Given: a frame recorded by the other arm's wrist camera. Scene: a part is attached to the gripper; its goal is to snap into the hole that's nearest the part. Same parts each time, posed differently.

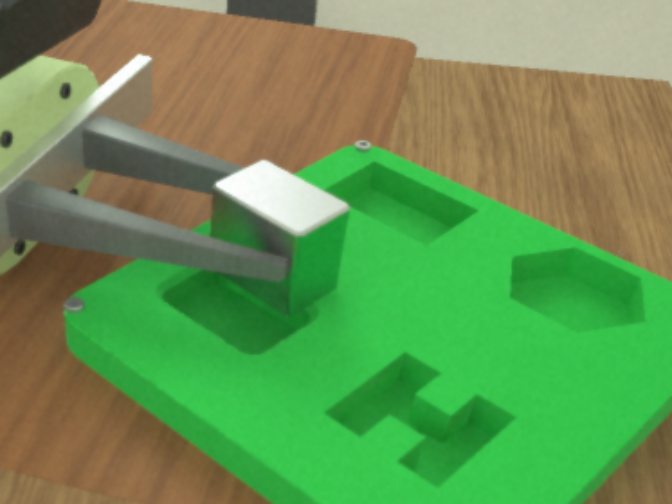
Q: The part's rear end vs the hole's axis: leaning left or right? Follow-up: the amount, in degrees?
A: 0°
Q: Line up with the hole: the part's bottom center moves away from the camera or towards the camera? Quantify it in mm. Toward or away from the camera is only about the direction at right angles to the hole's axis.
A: Towards, 12.1 mm
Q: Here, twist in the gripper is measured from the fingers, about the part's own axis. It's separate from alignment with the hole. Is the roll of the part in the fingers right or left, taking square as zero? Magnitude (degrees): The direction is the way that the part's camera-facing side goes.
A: Left, 22°
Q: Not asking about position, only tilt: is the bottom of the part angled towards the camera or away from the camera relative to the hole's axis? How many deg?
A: 0°
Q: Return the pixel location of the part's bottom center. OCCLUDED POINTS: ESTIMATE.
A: (271, 278)
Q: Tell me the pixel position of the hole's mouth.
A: (236, 301)

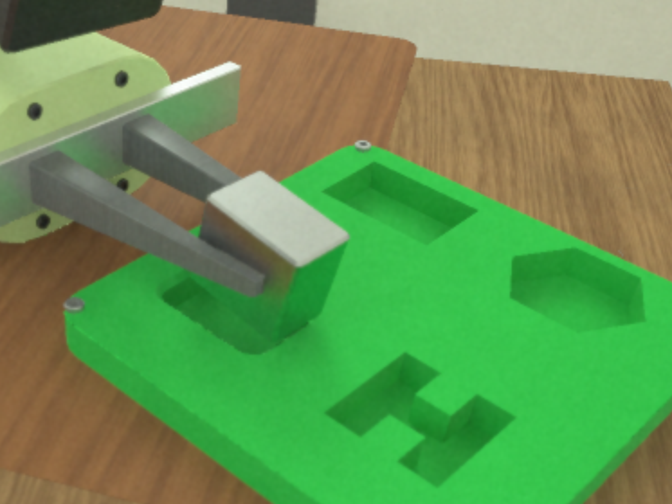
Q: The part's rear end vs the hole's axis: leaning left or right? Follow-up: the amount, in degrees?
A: Right, 8°
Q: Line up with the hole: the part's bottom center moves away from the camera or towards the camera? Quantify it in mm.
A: Away, 3.7 mm
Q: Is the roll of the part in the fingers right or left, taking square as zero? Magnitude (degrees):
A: 0°
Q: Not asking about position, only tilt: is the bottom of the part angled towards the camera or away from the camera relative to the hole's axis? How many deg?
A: Away, 4°
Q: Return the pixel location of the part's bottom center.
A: (254, 295)
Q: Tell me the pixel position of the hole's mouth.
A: (236, 301)

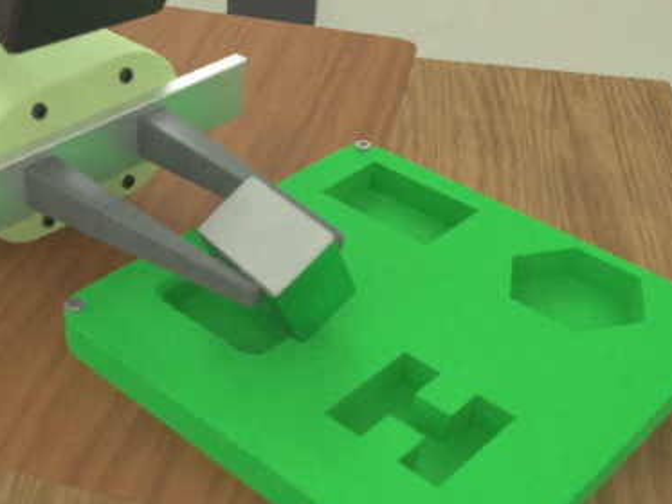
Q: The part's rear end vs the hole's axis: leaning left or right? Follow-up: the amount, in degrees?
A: Left, 20°
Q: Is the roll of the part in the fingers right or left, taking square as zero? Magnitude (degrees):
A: Left, 9°
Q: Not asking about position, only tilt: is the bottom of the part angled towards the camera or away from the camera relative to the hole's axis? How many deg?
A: Away, 24°
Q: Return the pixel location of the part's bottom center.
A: (291, 286)
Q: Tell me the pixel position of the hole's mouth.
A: (236, 301)

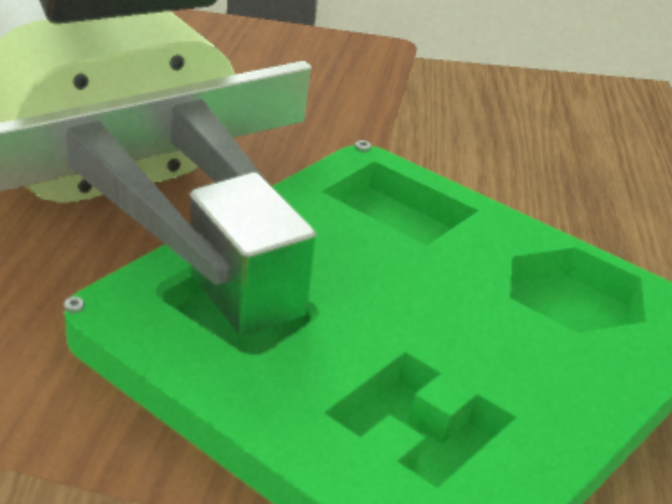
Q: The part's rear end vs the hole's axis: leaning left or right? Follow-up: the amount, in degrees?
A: Left, 1°
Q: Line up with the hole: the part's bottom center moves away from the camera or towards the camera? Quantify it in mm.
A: Towards, 3.1 mm
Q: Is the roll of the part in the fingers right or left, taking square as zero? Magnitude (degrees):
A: Left, 2°
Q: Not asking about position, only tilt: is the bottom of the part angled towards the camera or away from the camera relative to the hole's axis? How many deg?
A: Away, 2°
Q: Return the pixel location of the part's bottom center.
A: (246, 293)
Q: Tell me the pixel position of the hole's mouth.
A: (236, 301)

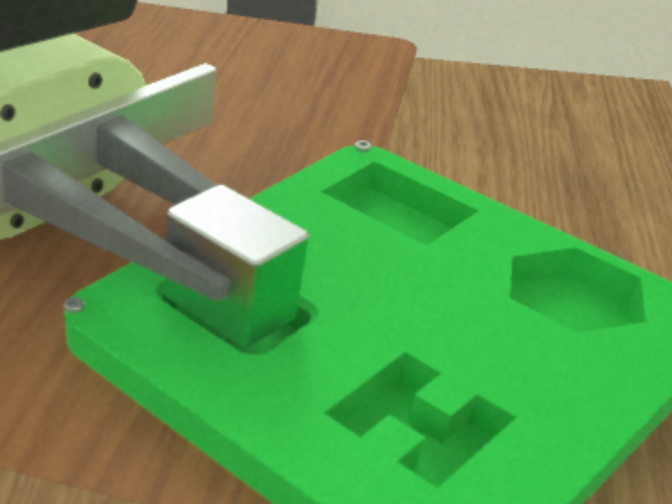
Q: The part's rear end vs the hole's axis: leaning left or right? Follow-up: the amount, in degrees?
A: Right, 1°
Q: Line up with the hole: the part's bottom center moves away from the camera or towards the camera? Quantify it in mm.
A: Away, 3.6 mm
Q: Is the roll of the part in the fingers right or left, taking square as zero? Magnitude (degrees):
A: 0°
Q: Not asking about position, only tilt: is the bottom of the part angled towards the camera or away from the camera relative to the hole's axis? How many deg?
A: Towards, 1°
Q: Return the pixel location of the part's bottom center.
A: (229, 307)
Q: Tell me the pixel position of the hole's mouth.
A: (236, 301)

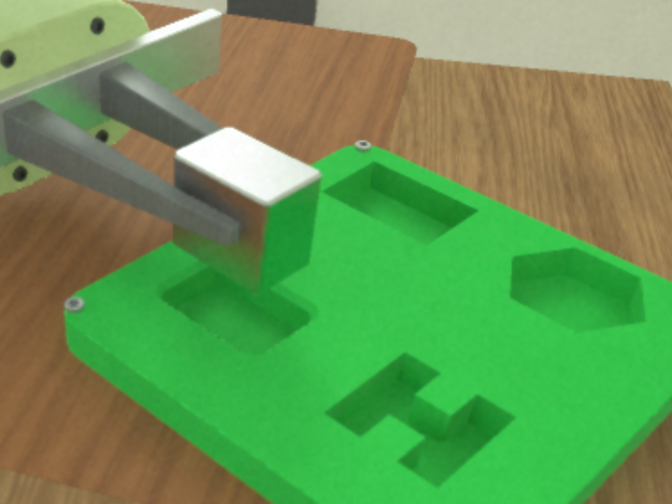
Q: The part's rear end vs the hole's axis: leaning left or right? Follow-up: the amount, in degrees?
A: 0°
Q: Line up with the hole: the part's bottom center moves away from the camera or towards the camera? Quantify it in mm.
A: 0.0 mm
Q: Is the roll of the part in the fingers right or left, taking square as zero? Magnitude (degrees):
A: 0°
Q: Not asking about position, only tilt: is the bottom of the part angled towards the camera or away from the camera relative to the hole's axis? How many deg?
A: 0°
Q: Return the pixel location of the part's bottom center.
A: (239, 254)
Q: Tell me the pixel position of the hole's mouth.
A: (236, 301)

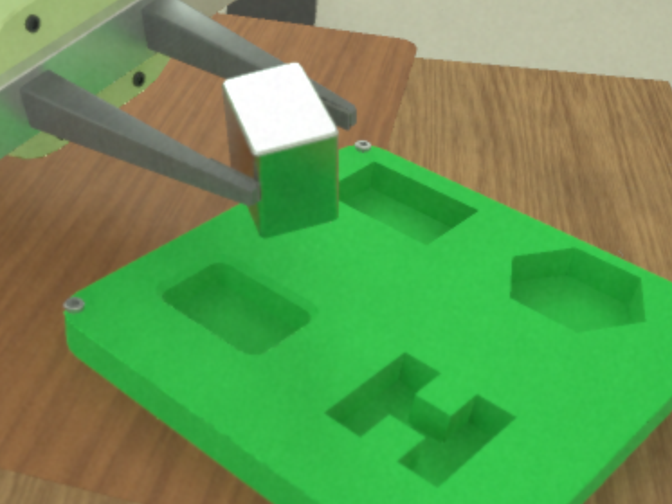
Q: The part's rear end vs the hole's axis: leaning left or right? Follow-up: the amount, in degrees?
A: Left, 8°
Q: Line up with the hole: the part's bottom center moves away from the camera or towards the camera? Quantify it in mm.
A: Towards, 14.0 mm
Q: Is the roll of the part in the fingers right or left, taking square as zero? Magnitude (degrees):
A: Left, 32°
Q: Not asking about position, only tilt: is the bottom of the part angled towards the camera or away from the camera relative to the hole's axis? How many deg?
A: Away, 8°
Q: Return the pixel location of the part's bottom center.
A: (282, 193)
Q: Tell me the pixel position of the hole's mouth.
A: (236, 301)

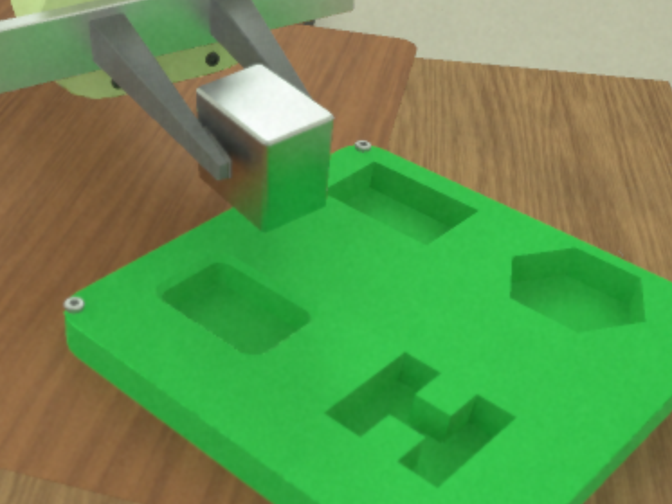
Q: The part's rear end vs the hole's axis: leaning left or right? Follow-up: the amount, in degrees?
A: Left, 3°
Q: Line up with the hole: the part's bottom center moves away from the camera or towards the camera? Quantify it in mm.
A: Towards, 17.8 mm
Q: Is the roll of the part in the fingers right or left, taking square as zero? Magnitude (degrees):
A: Right, 11°
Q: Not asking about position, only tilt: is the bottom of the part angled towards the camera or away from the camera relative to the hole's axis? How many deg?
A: Away, 4°
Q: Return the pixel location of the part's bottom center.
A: (260, 191)
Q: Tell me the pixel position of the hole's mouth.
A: (236, 301)
